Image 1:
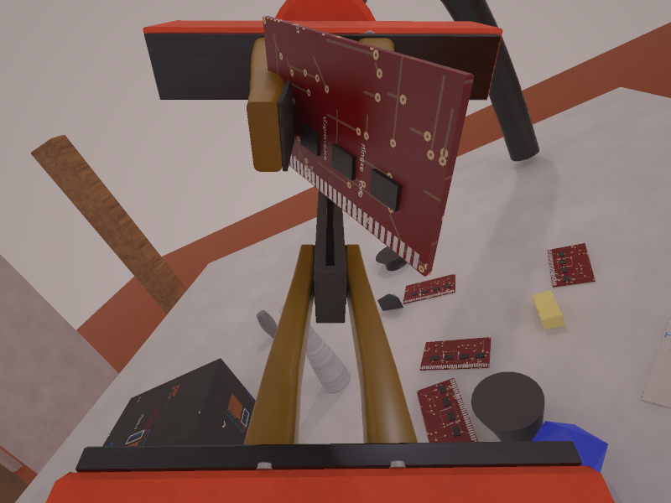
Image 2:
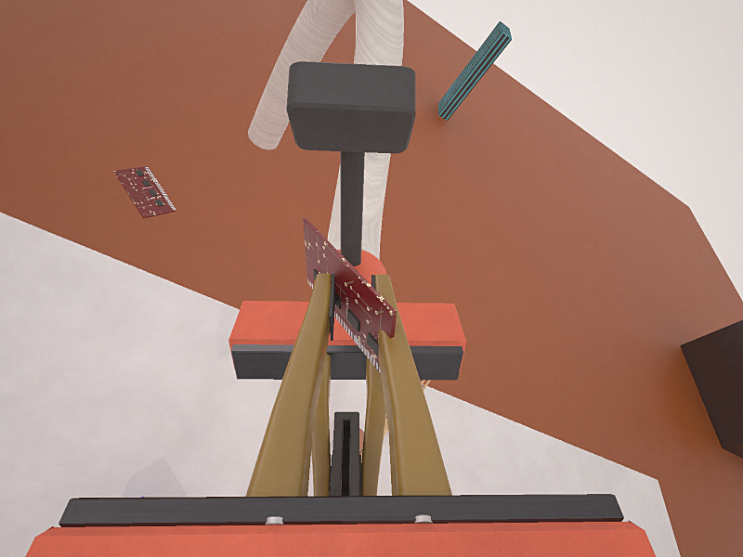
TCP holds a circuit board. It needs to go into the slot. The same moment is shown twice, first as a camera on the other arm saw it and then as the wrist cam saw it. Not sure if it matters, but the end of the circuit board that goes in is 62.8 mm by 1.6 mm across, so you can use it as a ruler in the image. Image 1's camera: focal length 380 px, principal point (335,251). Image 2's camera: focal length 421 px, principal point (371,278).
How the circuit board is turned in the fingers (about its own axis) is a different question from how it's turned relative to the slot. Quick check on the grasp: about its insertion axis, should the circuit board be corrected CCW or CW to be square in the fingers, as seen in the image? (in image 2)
CW
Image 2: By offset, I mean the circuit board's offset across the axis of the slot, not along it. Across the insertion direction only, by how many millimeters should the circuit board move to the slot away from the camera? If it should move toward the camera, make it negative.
-54.8 mm
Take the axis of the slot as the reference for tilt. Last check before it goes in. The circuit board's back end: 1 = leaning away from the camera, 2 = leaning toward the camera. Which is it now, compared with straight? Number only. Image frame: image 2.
1
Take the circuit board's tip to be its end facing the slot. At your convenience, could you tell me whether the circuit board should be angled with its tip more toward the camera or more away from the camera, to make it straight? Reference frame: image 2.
Away
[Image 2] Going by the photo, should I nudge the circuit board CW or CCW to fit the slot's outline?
Nudge it 31.9° CW.
